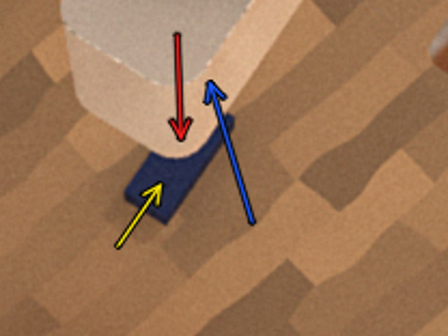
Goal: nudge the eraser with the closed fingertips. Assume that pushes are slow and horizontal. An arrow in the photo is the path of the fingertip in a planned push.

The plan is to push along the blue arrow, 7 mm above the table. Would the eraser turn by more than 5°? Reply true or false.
true
